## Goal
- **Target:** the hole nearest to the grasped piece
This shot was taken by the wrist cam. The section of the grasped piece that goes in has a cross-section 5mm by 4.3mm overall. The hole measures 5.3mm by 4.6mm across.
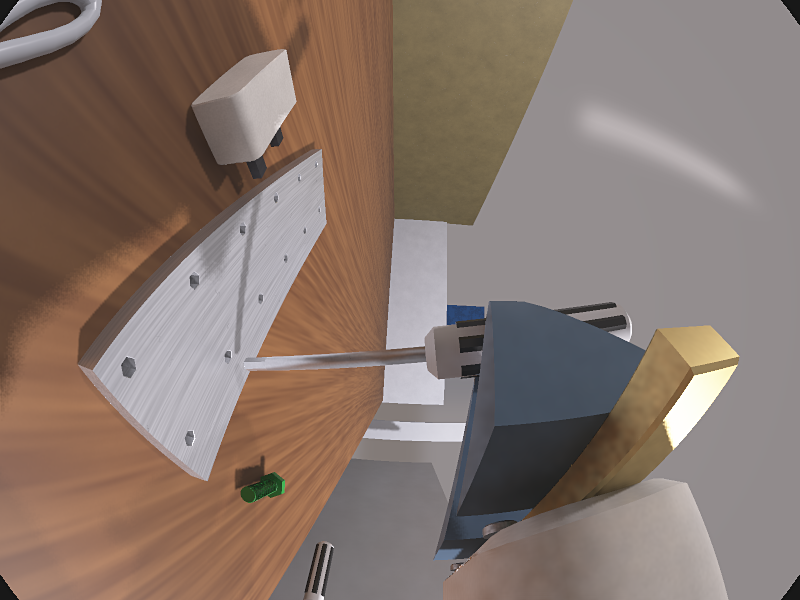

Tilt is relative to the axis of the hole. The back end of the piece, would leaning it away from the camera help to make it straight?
Yes

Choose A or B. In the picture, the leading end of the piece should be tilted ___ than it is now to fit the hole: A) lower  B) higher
B

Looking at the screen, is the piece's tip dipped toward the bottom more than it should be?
Yes

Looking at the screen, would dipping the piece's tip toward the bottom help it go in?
No

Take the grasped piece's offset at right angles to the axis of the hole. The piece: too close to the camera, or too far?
Too far

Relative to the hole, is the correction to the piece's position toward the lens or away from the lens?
Toward the lens

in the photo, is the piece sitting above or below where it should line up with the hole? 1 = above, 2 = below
2

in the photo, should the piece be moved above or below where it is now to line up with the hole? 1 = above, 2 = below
1
